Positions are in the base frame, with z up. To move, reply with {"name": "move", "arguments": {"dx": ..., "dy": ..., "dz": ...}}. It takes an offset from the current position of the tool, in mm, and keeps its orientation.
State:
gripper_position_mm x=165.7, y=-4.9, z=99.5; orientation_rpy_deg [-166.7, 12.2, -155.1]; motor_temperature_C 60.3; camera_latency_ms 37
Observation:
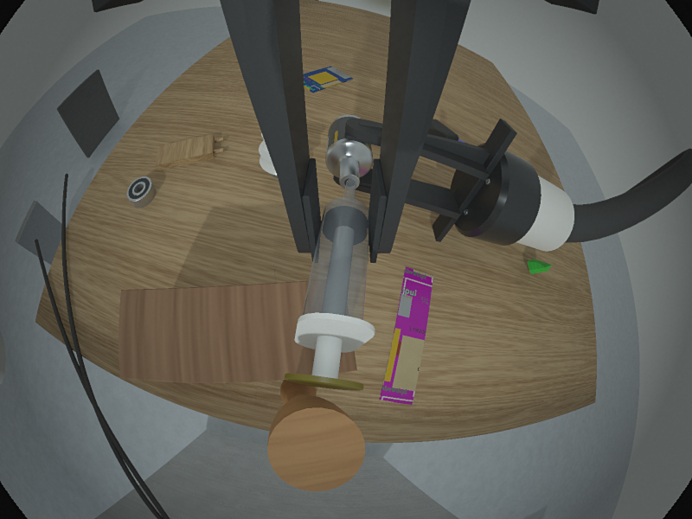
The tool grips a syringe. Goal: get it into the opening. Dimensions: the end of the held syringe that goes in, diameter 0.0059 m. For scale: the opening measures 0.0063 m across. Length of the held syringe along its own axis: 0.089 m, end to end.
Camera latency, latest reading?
37 ms
